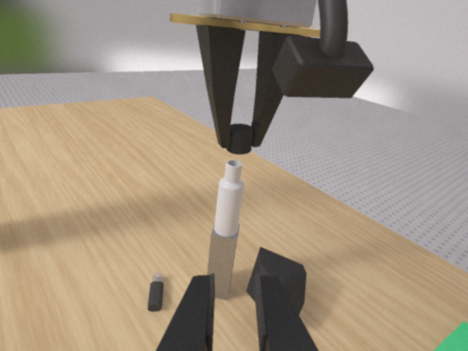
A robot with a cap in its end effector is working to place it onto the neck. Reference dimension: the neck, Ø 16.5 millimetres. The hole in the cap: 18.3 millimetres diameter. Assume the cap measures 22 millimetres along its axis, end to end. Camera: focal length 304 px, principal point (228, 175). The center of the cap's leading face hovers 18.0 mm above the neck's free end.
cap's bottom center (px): (238, 149)
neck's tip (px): (234, 163)
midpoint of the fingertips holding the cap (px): (239, 146)
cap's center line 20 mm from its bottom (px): (239, 129)
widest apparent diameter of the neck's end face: 16 px
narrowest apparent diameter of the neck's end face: 7 px
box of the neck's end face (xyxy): [226, 159, 242, 167]
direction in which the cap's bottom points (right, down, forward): [-0.03, 0.87, 0.50]
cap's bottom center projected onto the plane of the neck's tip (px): (236, 165)
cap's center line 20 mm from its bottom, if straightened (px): (241, 129)
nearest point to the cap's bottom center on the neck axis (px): (236, 146)
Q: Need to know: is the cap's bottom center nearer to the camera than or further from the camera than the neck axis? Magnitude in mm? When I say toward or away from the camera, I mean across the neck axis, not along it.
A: Unclear from this view: somewhere between 13.0 mm nearer and 3.0 mm nearer. A closer look or another angle would help.
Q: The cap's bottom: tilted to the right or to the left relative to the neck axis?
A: right
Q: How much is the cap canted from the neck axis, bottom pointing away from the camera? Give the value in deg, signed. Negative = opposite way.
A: 2
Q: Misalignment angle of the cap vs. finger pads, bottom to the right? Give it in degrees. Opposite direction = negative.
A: 5
